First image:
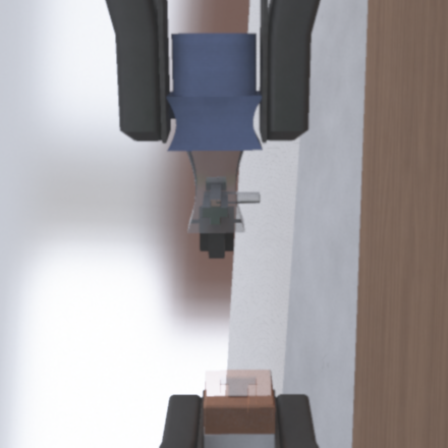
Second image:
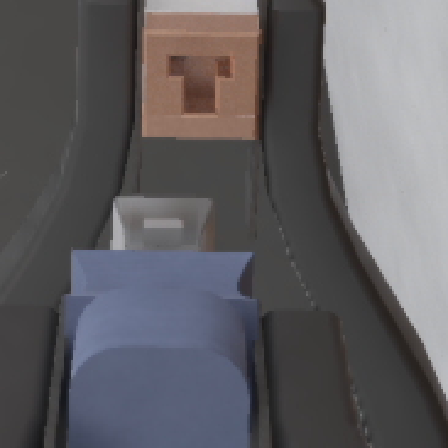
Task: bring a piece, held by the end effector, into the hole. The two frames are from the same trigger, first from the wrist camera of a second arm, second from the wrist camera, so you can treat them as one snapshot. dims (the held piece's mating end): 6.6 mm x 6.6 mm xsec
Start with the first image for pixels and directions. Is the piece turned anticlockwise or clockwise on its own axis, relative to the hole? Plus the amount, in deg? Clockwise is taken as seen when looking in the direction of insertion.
0°
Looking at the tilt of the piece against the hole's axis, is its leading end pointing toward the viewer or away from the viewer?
toward
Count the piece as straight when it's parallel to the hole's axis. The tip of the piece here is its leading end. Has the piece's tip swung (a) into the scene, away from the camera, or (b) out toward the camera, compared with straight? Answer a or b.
b
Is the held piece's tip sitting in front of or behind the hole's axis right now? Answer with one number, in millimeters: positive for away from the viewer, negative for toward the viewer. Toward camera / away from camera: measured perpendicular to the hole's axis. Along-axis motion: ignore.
-2
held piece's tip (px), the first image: (216, 253)
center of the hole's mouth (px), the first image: (238, 386)
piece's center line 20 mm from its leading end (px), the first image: (215, 147)
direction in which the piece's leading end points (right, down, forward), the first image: [0.01, 0.98, 0.22]
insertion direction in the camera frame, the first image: [0.00, 0.96, 0.29]
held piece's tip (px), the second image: (163, 222)
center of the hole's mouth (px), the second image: (200, 86)
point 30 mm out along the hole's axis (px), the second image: (204, 207)
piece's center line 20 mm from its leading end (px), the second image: (161, 312)
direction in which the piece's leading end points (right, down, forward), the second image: [0.01, -0.20, 0.98]
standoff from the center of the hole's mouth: 30 mm
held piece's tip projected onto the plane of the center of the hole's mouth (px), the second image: (165, 102)
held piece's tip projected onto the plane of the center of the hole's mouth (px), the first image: (218, 392)
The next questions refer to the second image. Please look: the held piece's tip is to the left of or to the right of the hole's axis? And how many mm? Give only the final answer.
4 mm left
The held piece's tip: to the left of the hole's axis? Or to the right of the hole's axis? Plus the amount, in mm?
4 mm left
